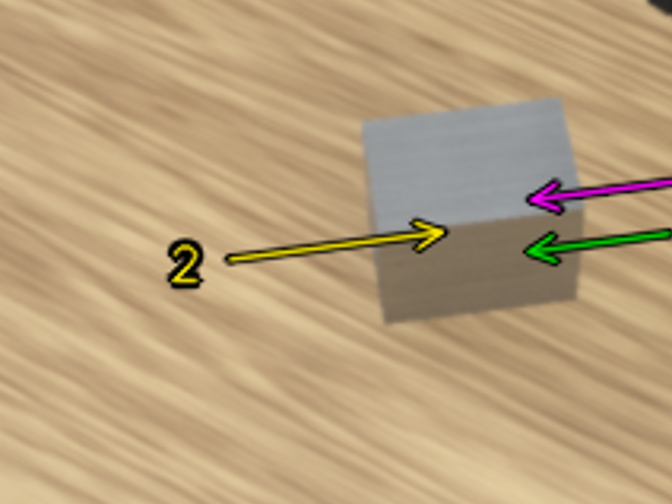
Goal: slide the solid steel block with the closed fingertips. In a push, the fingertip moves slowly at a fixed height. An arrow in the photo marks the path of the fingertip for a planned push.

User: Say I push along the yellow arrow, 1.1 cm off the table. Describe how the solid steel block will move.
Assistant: It slides along with almost no turn.
